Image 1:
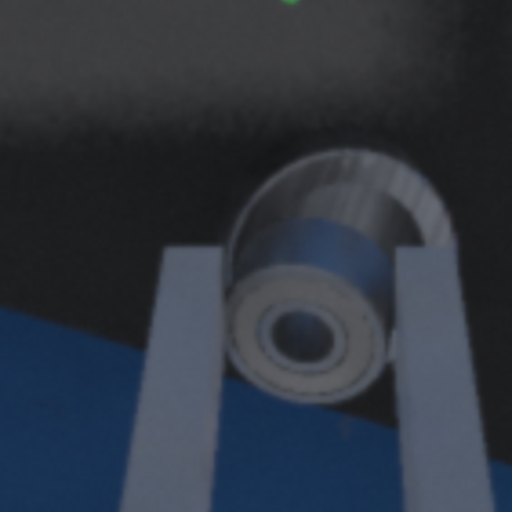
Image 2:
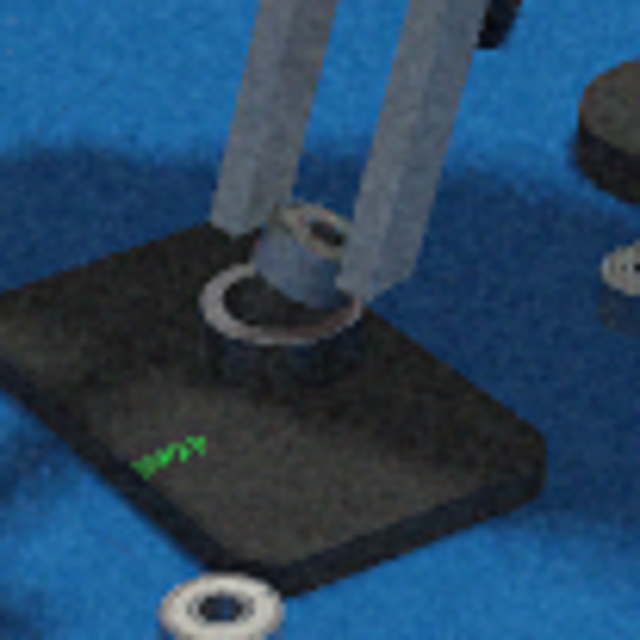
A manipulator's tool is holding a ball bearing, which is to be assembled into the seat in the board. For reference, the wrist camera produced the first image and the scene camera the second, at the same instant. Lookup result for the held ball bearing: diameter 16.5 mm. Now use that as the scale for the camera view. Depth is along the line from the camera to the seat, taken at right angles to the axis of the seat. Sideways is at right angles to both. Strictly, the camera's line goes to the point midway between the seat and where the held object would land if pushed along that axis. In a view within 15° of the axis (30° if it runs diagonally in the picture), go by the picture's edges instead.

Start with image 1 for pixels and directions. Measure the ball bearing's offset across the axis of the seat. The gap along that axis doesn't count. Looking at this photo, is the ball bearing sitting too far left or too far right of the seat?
It's sitting too far left.
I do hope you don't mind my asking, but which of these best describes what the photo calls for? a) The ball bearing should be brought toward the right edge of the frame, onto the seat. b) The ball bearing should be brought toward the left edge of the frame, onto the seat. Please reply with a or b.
a
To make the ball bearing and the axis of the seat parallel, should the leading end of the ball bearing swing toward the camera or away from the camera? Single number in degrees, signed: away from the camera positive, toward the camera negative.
8
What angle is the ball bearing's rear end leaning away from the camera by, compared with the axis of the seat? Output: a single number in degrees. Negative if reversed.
8
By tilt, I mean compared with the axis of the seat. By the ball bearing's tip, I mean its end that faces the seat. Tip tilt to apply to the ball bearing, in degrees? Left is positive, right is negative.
+25°
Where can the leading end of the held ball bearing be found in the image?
(317, 286)
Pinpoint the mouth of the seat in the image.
(343, 265)
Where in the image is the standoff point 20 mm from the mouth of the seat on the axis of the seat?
(383, 342)
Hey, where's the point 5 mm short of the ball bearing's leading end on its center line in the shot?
(308, 318)
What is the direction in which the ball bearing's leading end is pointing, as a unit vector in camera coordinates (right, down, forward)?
[0.17, -0.40, 0.90]
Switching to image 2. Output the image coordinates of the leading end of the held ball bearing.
(302, 276)
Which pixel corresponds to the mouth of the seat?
(281, 299)
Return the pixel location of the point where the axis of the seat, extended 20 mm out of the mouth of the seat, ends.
(280, 178)
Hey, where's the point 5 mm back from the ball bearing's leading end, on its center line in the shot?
(317, 248)
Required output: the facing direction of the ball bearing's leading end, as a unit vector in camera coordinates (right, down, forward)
[-0.39, 0.74, 0.55]
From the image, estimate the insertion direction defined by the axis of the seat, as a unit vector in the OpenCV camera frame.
[0.06, 0.79, 0.62]
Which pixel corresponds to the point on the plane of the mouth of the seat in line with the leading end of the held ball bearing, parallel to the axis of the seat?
(302, 305)
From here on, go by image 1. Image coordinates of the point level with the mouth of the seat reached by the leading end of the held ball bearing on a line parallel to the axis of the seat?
(309, 268)
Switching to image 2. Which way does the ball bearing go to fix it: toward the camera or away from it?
Away from the camera, 2 mm.
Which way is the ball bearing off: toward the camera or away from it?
Toward the camera, 2 mm.
